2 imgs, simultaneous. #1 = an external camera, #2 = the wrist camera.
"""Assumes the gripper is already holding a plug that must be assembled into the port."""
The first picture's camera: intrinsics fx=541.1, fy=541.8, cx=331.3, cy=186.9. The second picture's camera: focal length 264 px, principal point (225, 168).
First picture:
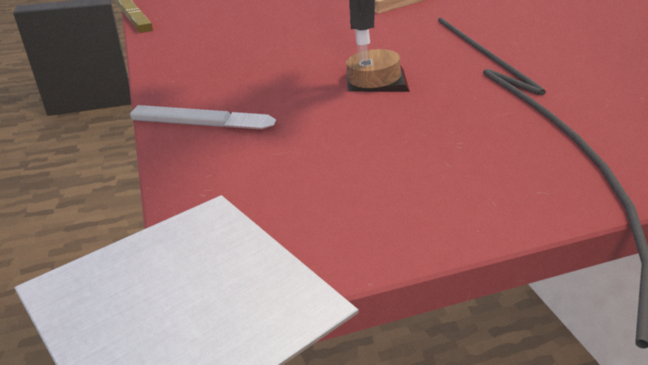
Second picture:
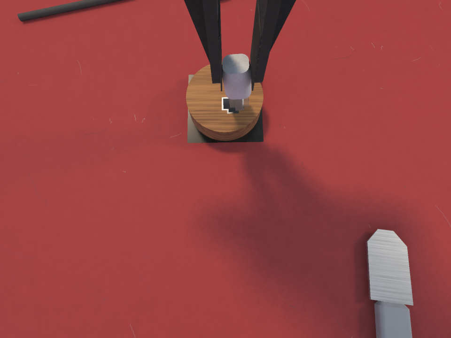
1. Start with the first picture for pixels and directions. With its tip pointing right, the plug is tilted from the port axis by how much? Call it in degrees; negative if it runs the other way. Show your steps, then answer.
Tip at (365, 59)
20 mm back along its center line: (362, 37)
If it were straight, that would be at (362, 38)
The difference has a component of 0.1 px left
At about 1.14 px/mm, that's 0.1 / 1.14 = 0.1 mm
Its tail end leans asin(0.1 / 20) = 0° that way
So: 0

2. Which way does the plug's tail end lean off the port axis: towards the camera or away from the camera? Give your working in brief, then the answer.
If it were straight, the plug would be seen about 68° from end-on
It's seen about 73° from end-on
Its tail end leans 73 - 68 = 5° away from the camera, so its tip points towards the camera
So: away

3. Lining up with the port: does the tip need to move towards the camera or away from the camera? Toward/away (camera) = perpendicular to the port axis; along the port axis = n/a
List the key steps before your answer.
The first picture: tip at (365, 59), port at (367, 62)
The second picture: tip at (239, 102), port at (232, 103)
Let g be the gap along the axis, d the offset away from the first picture's camera, and s the offset to the right in the first picture
s ≈ -1.5 mm
In the first picture it looks 2.8 mm out along the axis: 0.92 g + 0.38 d = 2.8
In the second picture it looks 4.0 mm across the axis (right is positive): -1.0 d - 0.04 s = 4.0
Solving: g = 4.7 mm, d = -3.9 mm
So: away
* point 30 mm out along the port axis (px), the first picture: (363, 30)
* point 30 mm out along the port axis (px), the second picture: (233, 77)
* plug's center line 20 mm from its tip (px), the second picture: (237, 85)
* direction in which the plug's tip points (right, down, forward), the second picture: [0.10, 0.22, 0.97]
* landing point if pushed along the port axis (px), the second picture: (239, 105)
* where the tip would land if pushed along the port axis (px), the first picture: (365, 64)

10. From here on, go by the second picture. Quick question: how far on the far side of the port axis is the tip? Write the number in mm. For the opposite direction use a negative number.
-1.2

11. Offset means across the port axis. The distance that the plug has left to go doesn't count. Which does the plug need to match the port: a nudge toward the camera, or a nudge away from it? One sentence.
It needs a nudge away from the camera.

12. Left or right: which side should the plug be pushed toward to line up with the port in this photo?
left

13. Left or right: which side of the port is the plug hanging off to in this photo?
right

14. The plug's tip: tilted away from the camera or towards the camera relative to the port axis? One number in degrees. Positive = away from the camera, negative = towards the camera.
1
